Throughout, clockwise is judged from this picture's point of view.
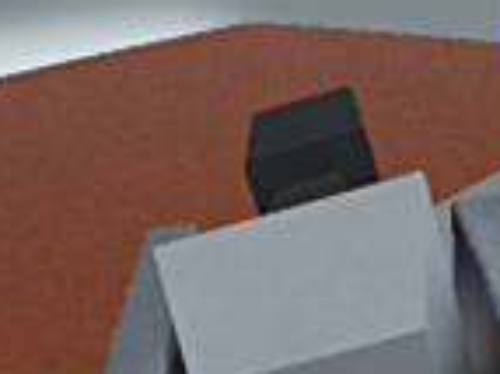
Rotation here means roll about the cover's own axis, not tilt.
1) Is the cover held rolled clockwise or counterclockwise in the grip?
Counterclockwise
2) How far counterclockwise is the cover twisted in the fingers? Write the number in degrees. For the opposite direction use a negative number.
10.9
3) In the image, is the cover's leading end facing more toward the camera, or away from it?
Away
